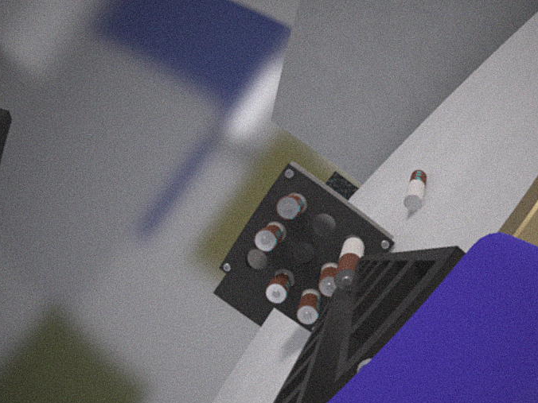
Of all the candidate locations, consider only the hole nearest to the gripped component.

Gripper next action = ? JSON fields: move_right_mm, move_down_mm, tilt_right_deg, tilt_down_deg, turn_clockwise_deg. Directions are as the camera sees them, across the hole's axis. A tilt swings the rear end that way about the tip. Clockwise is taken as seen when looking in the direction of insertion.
{"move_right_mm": -1.1, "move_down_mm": 0.5, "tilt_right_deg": 7, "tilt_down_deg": -9, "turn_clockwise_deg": 0}
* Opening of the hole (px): (351, 246)
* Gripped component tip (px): (353, 247)
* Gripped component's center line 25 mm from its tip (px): (350, 261)
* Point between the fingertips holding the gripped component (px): (351, 275)
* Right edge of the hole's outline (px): (363, 246)
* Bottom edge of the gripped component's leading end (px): (353, 256)
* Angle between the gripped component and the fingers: 10°
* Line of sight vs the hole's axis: 12°
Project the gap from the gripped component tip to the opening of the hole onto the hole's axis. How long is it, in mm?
Unclear from nearly end-on: probably 0 to 19 mm. A look from the side would help.
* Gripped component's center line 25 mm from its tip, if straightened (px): (355, 255)
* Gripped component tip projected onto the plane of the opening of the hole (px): (353, 246)
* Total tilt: 12°
